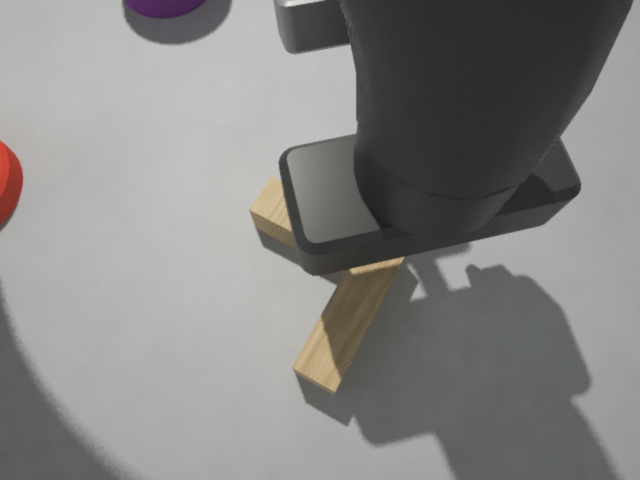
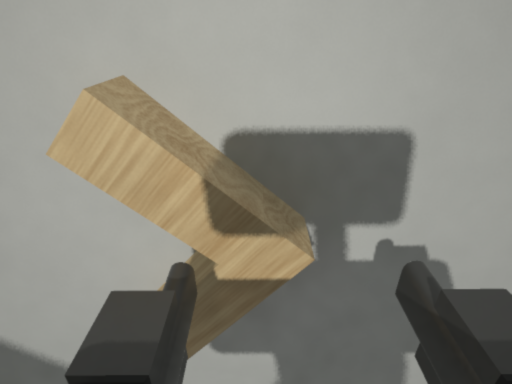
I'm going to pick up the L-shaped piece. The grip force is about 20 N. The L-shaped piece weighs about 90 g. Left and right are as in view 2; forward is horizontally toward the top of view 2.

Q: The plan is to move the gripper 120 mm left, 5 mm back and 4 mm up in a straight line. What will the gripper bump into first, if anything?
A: Nothing
